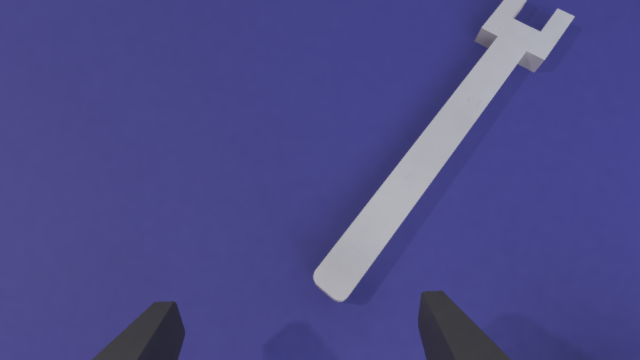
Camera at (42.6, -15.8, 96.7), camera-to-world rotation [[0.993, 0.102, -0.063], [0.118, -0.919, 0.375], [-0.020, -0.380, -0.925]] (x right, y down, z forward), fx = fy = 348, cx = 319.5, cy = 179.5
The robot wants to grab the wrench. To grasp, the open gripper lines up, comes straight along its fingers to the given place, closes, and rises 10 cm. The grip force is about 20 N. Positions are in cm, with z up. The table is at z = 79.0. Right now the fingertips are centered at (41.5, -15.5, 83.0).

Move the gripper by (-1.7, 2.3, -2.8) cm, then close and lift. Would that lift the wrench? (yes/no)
no

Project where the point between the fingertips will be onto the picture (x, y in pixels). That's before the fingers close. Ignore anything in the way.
(276, 257)
